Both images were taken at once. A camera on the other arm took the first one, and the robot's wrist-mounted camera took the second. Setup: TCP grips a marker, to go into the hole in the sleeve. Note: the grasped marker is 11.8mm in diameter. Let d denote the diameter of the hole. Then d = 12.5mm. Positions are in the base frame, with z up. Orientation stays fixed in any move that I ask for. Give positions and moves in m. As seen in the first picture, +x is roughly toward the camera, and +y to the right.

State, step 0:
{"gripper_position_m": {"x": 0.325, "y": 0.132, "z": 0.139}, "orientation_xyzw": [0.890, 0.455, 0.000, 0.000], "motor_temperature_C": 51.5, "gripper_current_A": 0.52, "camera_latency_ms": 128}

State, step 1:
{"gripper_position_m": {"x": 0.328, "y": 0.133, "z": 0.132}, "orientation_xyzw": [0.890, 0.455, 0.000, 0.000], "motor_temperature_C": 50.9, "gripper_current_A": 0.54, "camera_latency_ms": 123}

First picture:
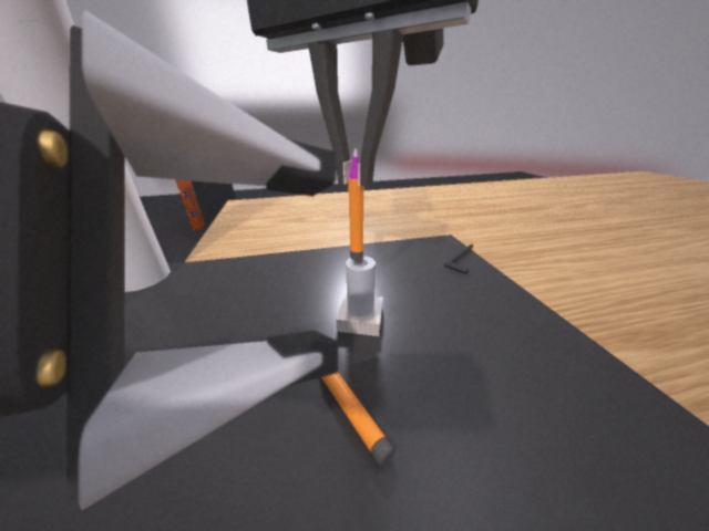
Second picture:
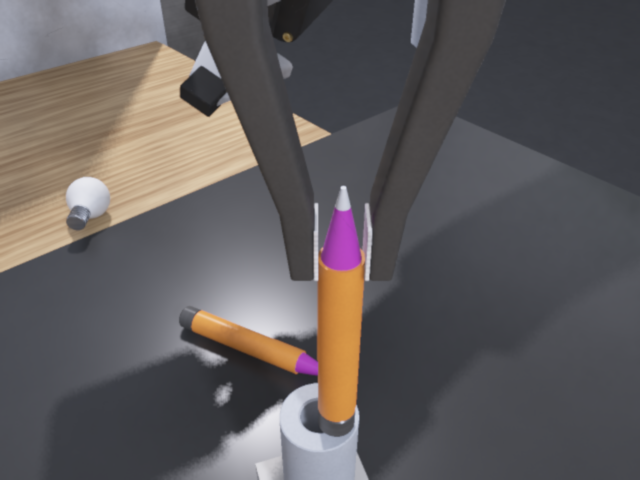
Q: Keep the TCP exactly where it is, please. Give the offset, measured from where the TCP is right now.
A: {"x": 0.000, "y": 0.000, "z": 0.000}
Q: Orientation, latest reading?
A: [0.890, 0.455, 0.000, 0.000]
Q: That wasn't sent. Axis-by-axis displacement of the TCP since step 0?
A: {"x": 0.003, "y": 0.001, "z": -0.007}
